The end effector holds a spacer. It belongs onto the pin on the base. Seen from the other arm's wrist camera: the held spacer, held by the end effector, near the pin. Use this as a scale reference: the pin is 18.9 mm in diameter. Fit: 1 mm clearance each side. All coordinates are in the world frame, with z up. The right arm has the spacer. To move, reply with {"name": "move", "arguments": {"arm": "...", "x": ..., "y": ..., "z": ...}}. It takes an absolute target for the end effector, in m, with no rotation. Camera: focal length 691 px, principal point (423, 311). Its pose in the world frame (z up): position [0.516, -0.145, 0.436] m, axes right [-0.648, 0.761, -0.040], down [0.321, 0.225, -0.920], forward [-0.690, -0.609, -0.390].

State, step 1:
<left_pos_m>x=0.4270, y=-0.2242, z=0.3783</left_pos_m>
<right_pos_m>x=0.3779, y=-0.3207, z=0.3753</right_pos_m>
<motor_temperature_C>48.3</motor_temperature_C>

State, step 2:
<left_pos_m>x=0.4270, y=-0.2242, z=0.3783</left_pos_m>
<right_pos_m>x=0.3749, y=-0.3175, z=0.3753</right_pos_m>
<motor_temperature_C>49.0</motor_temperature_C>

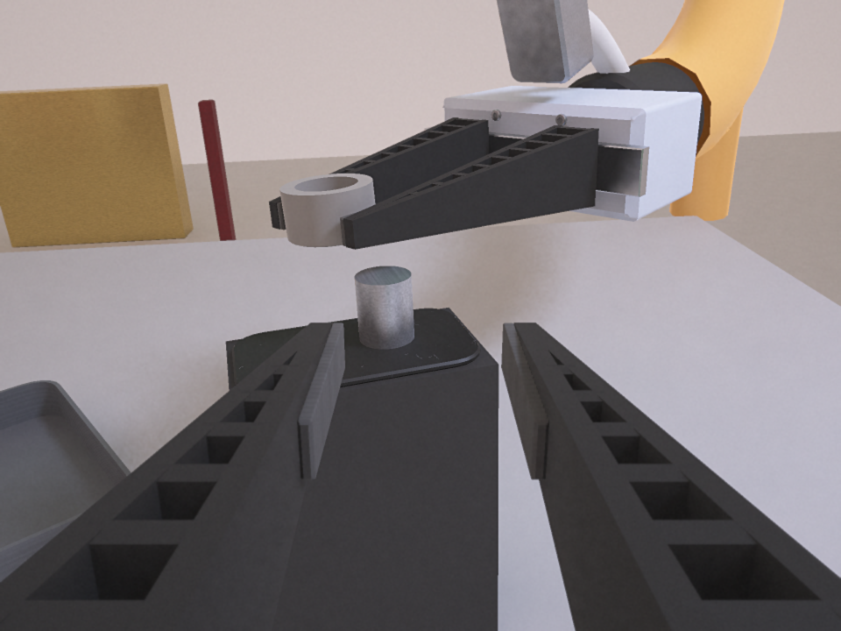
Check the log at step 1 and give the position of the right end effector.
x=0.3779, y=-0.3207, z=0.3753
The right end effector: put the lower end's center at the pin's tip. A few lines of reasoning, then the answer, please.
Now at x=0.3749, y=-0.3175, z=0.3753
Move by x=-0.0029, y=0.0195, z=-0.0119
x: 0.3749 - 0.0029 = 0.3720
y: -0.3175 + 0.0195 = -0.2980
z: 0.3753 - 0.0119 = 0.3634
=> {"name": "move", "arguments": {"arm": "right", "x": 0.3720, "y": -0.2980, "z": 0.3634}}
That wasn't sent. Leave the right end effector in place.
{"name": "move", "arguments": {"arm": "right", "x": 0.3749, "y": -0.3175, "z": 0.3753}}
